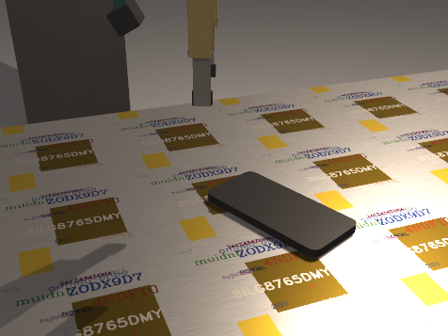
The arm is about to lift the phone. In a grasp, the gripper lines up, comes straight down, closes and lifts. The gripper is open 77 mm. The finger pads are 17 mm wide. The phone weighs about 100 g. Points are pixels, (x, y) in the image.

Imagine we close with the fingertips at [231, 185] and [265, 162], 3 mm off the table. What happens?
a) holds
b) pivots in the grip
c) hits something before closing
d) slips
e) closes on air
c
